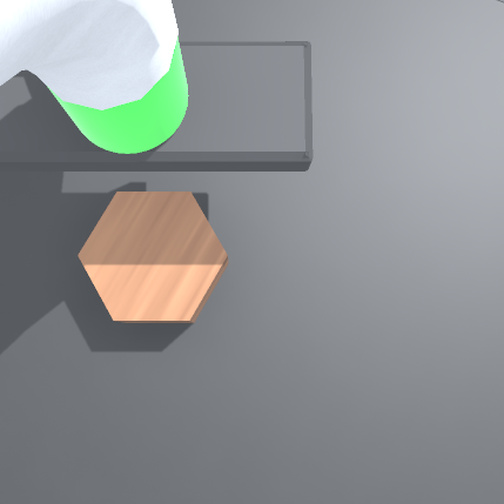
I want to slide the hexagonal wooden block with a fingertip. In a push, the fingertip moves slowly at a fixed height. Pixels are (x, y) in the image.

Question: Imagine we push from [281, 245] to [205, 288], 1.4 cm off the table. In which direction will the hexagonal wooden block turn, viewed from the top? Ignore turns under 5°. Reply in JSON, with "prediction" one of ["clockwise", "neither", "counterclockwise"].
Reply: {"prediction": "clockwise"}
